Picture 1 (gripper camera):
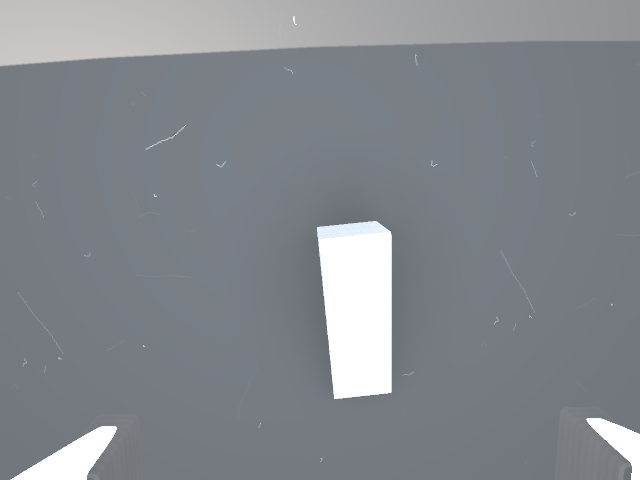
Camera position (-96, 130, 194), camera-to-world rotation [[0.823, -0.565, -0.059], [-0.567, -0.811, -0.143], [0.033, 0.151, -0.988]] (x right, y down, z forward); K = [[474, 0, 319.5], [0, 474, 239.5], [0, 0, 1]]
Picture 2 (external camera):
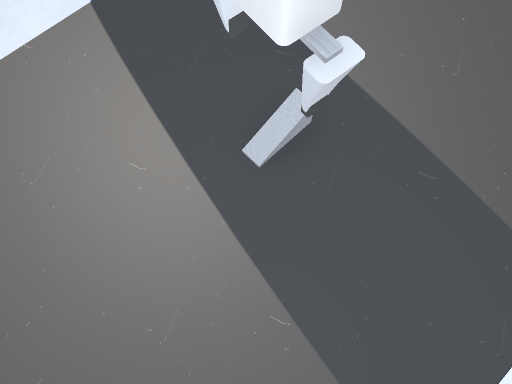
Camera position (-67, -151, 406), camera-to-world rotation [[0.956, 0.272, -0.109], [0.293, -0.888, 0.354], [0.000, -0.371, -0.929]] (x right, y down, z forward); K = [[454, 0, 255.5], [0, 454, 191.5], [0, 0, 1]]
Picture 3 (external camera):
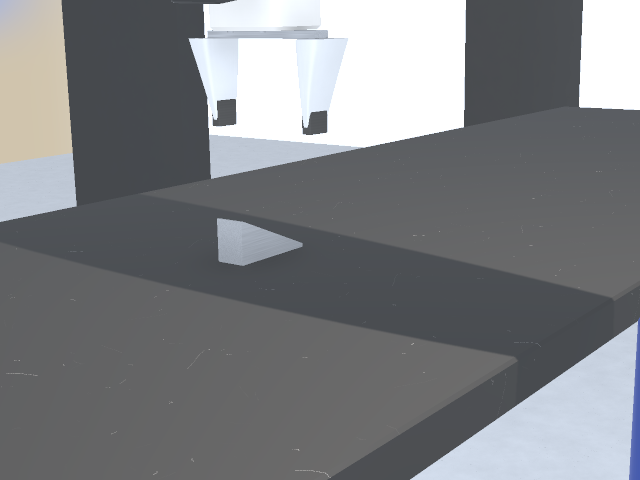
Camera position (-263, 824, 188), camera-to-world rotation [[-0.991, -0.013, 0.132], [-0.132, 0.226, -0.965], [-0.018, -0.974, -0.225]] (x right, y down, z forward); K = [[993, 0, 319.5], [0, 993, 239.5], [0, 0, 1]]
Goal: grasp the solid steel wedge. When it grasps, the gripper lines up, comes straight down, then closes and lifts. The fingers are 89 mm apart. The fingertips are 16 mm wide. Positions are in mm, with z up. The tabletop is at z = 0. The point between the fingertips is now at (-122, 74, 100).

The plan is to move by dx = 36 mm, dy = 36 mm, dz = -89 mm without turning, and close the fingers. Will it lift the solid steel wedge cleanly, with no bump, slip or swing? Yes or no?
No

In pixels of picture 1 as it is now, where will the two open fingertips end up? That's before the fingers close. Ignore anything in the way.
(238, 194) and (469, 193)
